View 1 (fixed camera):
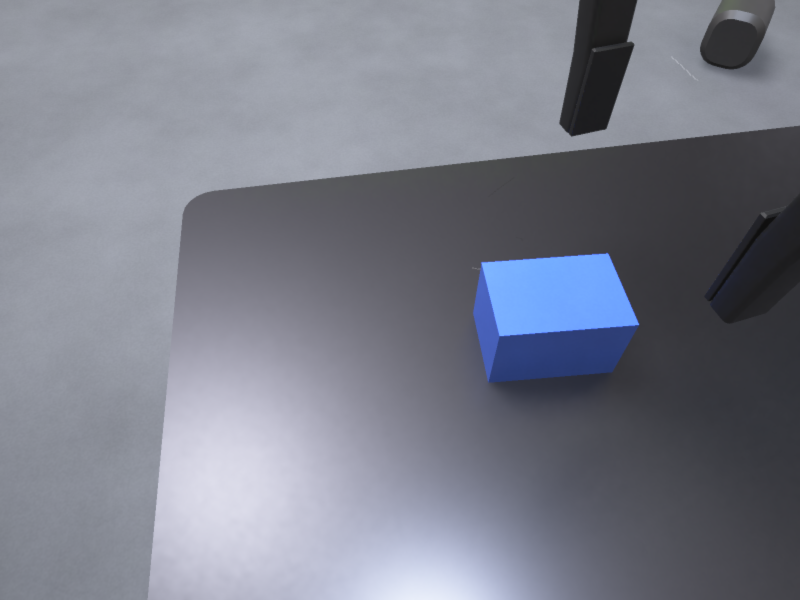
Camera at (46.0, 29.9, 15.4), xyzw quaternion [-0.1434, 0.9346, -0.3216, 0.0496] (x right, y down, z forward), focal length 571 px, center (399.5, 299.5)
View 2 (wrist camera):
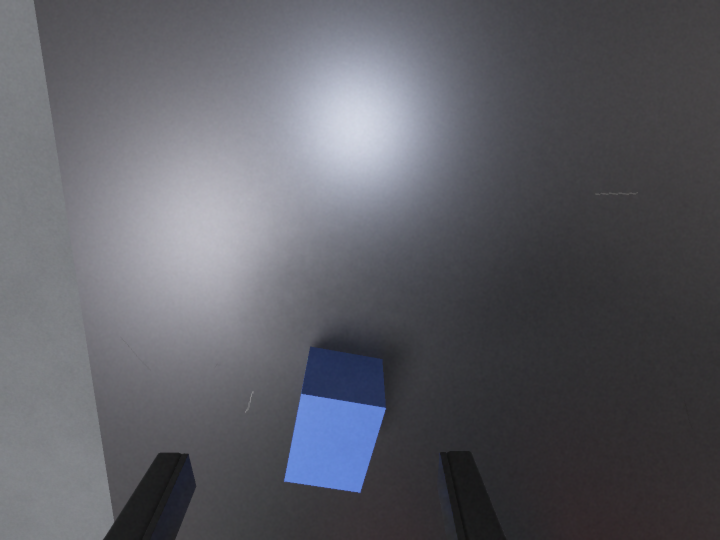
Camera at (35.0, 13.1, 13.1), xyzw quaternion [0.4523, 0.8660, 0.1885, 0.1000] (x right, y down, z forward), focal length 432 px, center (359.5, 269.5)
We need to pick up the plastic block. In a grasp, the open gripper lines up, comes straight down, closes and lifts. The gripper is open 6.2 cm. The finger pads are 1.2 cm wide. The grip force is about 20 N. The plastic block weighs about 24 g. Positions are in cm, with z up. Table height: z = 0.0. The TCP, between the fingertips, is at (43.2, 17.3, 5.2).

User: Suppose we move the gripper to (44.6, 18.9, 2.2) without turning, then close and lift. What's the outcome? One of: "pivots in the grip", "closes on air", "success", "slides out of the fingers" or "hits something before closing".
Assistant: success
